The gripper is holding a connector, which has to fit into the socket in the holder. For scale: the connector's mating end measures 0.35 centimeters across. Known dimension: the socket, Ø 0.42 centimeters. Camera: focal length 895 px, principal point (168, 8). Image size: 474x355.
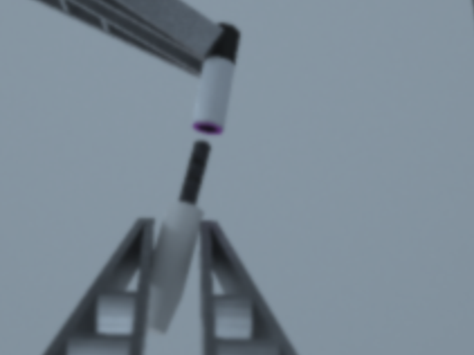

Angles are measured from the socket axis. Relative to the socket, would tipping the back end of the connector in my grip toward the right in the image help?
Yes

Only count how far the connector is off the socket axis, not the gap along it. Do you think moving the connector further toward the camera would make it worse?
Yes

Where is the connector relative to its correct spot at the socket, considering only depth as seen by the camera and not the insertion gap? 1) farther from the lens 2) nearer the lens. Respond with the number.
2

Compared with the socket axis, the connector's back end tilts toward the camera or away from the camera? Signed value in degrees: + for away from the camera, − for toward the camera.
-1

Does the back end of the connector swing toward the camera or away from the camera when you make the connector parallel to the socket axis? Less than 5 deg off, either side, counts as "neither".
neither

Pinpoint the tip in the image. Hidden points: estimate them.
(203, 142)

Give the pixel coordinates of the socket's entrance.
(207, 128)

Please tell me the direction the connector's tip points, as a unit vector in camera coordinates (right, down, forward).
[0.26, -0.83, 0.48]

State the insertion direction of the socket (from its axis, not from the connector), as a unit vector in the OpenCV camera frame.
[0.19, -0.86, 0.48]

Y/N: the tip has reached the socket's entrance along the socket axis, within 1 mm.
No

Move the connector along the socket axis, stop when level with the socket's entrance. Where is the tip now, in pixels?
(208, 117)
